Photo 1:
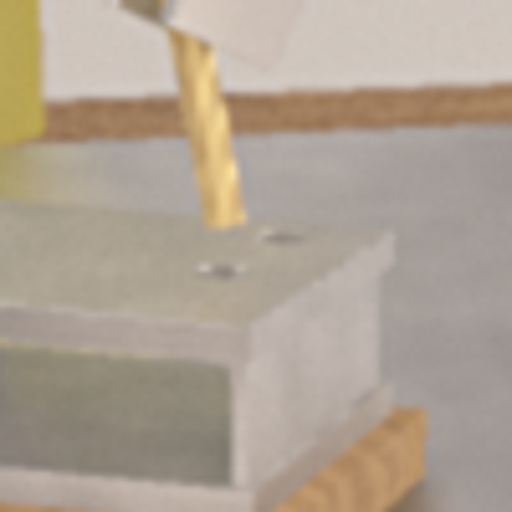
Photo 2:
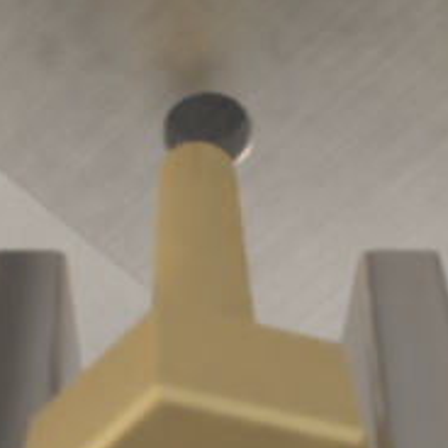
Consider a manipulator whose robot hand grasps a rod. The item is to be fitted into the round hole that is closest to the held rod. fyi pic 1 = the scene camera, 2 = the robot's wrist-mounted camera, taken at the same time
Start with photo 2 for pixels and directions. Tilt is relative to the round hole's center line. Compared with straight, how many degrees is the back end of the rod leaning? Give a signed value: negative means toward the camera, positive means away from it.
-11°
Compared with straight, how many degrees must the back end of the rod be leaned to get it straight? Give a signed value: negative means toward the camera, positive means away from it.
+11°
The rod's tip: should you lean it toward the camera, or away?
toward
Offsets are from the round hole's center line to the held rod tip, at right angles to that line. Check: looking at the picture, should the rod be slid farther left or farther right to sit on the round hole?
Farther right
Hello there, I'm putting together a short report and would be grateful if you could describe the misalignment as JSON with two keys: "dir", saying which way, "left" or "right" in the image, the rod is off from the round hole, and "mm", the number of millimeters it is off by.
{"dir": "left", "mm": 1}
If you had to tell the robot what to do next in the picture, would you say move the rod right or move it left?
I'd say move it right.
